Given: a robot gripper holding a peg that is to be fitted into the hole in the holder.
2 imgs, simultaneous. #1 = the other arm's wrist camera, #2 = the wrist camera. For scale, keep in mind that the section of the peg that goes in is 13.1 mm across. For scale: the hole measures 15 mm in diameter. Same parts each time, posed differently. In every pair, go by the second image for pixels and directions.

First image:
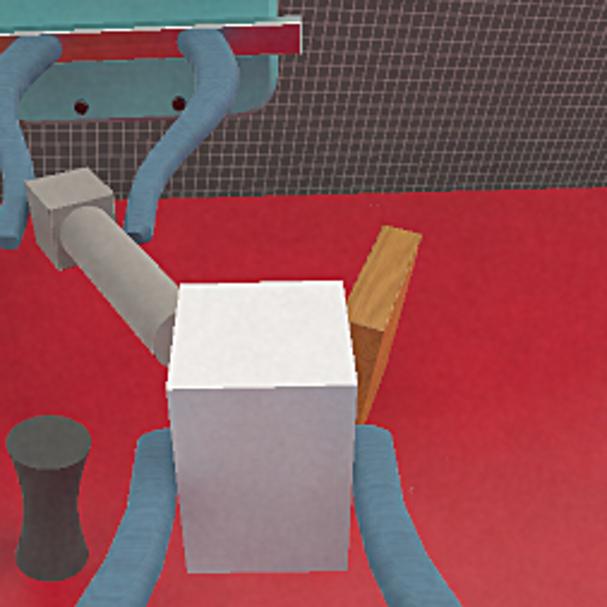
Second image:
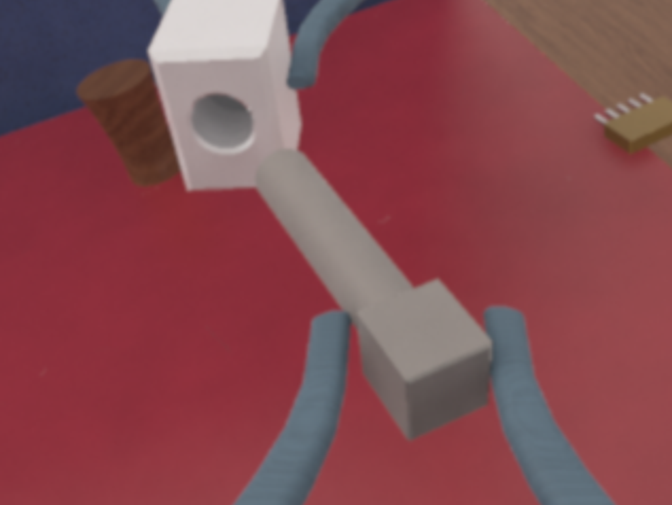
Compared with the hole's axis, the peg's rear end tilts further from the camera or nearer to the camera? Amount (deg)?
nearer, 10.8°

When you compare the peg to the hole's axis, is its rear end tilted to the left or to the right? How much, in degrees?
right, 26.7°
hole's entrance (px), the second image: [221, 124]
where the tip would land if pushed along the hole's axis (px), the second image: [289, 135]

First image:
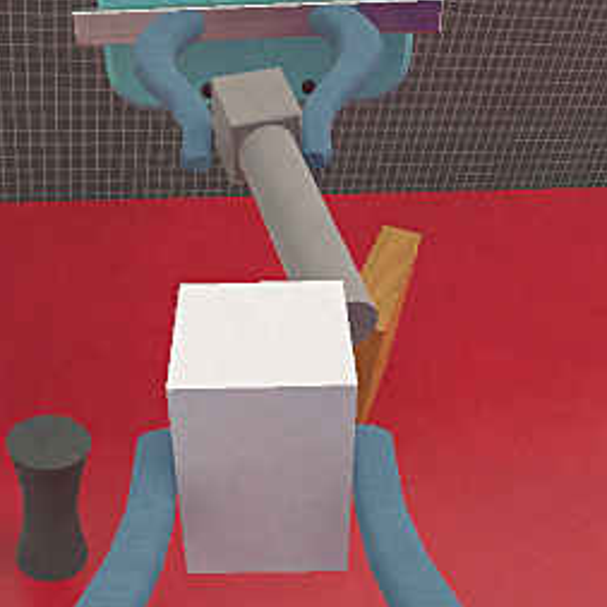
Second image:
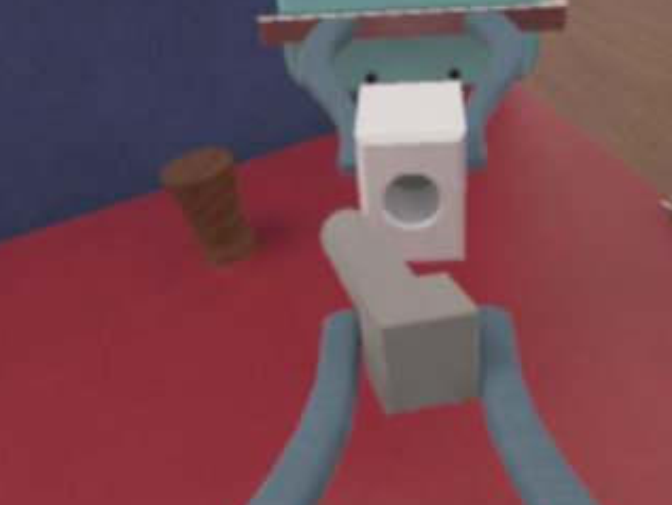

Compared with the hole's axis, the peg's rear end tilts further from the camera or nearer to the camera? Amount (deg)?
nearer, 17.1°

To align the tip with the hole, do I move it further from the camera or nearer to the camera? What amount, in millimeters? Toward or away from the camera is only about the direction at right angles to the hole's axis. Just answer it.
nearer, 2 mm

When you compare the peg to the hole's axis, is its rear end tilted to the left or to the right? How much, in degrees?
right, 13.5°
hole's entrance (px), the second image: [412, 201]
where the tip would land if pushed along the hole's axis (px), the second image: [351, 206]

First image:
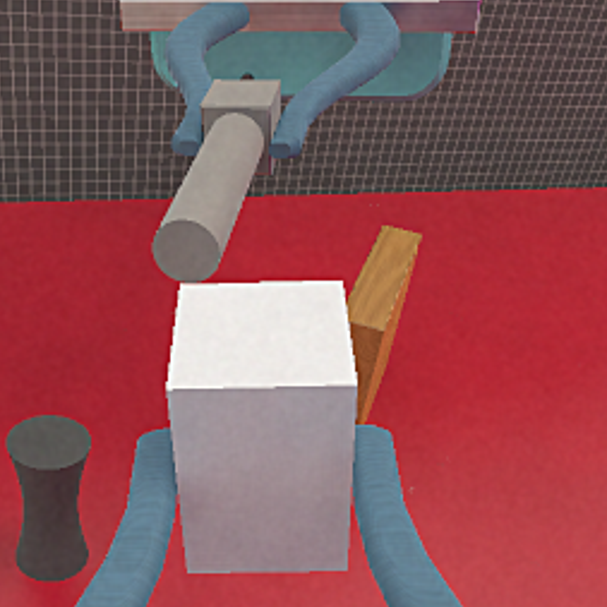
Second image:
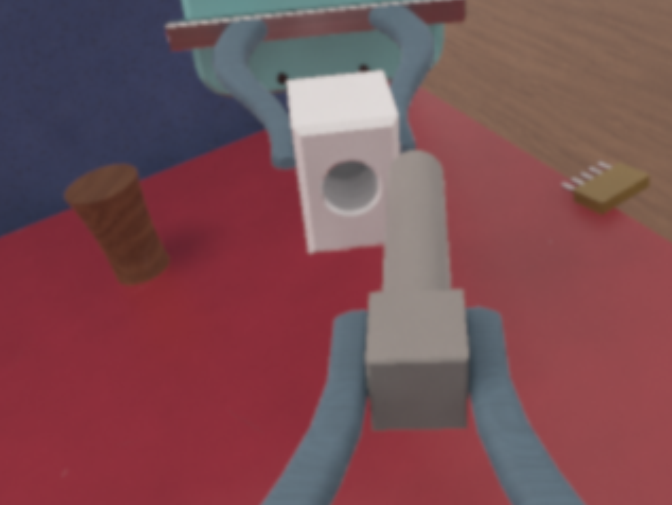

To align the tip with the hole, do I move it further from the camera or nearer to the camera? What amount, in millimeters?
further, 10 mm

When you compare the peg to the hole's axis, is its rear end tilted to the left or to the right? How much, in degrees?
left, 8.7°
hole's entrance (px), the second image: [351, 188]
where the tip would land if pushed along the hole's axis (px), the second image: [402, 138]

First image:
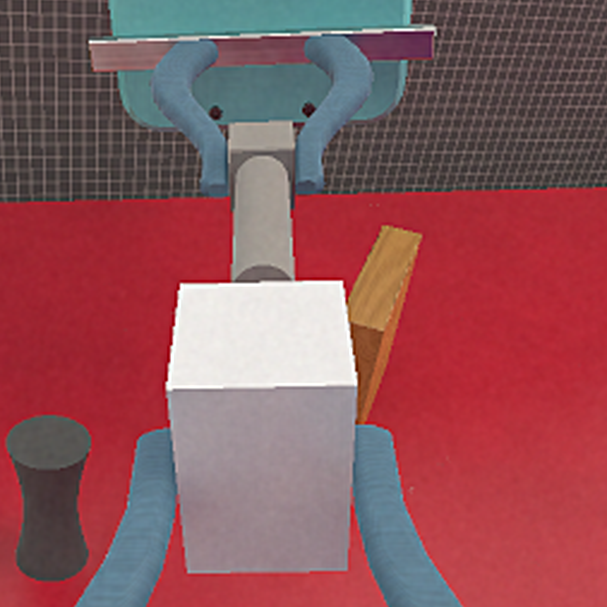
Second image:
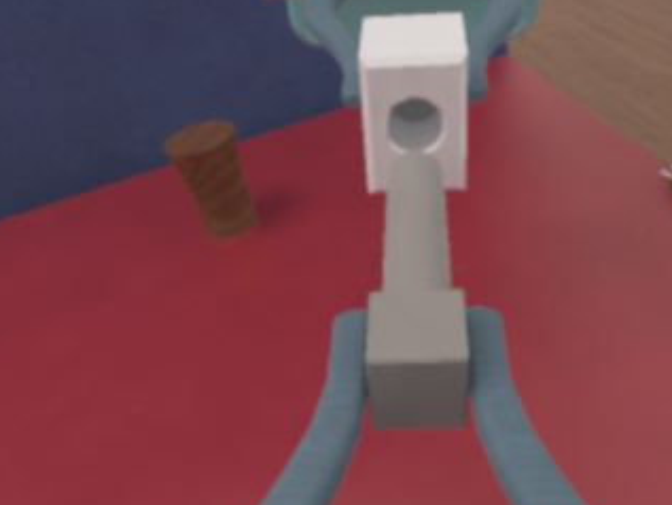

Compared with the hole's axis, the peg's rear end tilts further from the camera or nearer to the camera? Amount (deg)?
0.0°

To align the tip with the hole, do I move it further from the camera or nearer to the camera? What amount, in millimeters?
0 mm

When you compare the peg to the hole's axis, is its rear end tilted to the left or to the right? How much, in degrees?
0.0°
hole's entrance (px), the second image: [414, 127]
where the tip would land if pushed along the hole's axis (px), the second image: [414, 127]

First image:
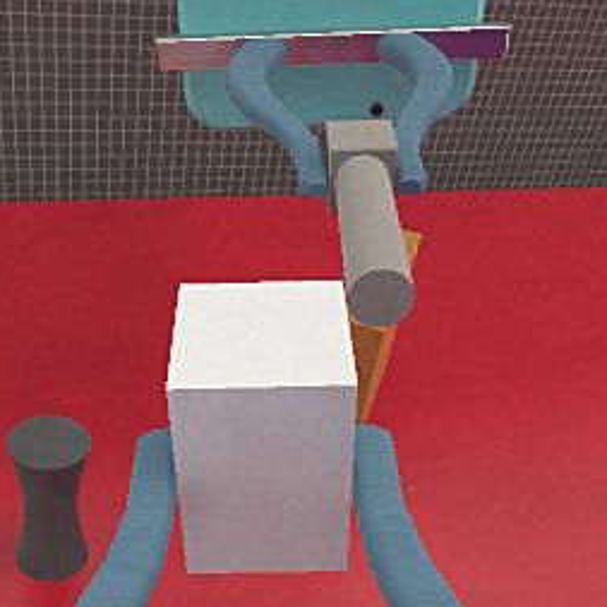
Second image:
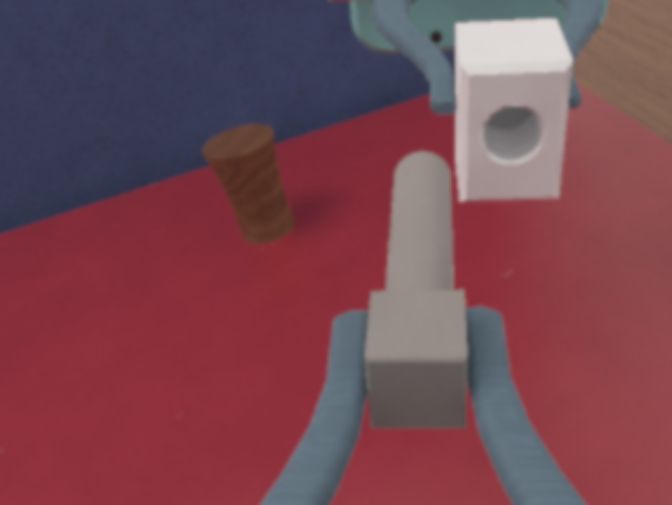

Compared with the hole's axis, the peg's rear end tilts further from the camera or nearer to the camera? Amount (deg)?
nearer, 0.5°

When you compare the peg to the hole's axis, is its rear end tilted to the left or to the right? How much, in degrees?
left, 1.1°
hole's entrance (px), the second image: [512, 135]
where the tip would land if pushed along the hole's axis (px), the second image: [421, 136]

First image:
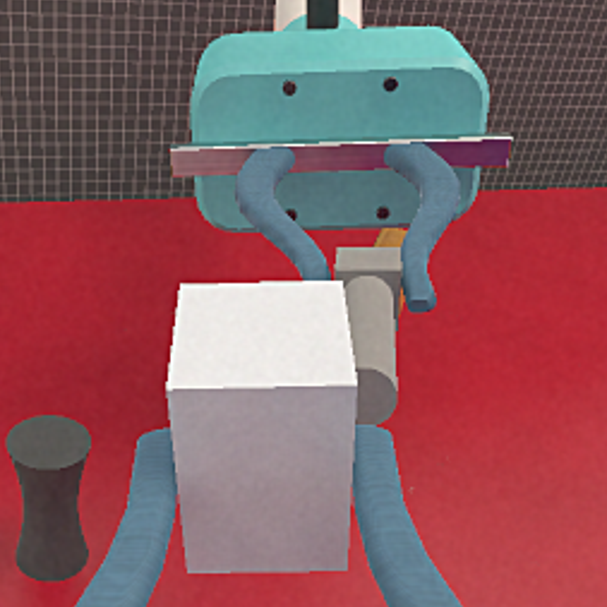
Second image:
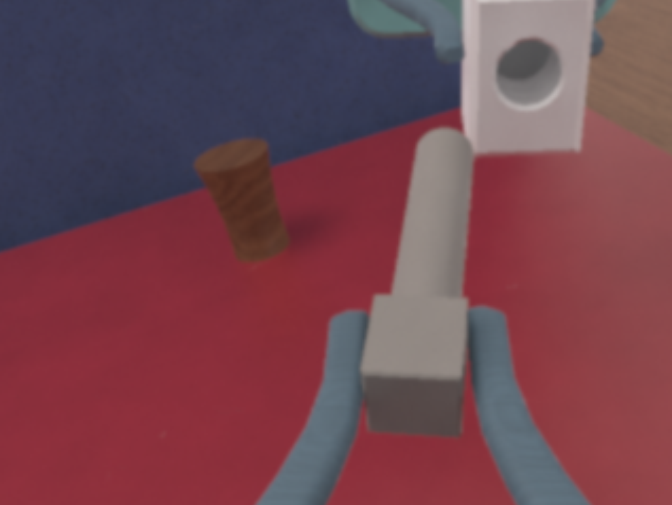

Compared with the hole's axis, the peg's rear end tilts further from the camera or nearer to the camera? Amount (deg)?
further, 8.8°

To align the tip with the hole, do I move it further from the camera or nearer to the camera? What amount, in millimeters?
nearer, 10 mm

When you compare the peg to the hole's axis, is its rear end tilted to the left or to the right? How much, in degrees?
left, 8.4°
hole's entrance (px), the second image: [529, 75]
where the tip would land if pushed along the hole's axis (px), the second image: [443, 137]
